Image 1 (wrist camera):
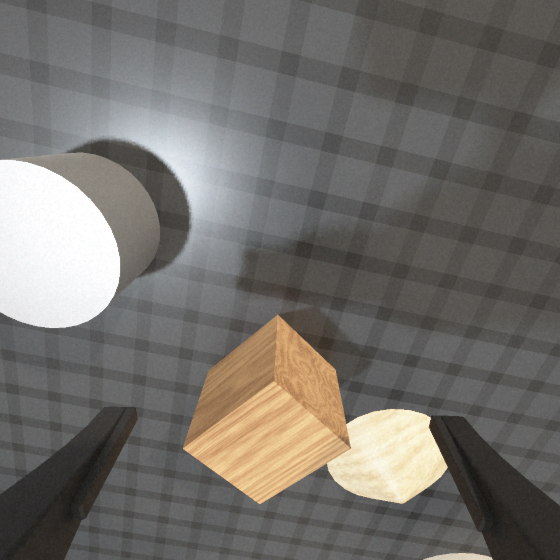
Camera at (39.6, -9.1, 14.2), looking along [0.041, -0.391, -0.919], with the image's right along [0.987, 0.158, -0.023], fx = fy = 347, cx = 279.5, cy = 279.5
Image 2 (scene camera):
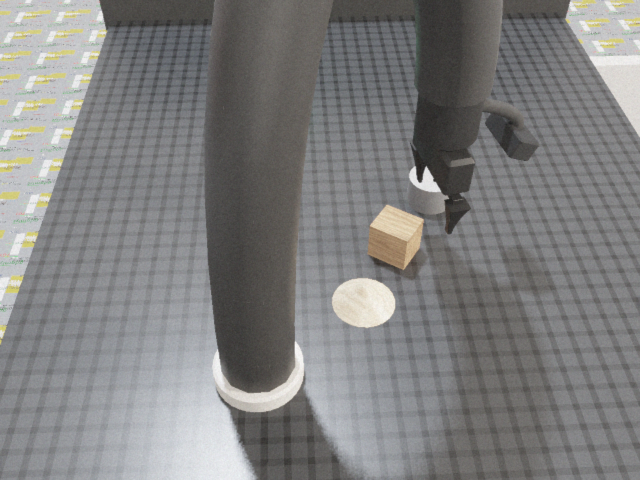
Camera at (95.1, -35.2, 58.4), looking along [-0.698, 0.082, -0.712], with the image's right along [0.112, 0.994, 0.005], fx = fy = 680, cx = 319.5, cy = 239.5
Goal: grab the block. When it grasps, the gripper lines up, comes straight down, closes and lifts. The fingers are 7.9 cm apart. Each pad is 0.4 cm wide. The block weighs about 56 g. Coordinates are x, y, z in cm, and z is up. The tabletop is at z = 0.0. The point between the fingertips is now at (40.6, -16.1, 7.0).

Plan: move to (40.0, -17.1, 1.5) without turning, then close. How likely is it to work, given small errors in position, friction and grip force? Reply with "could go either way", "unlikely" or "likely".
unlikely
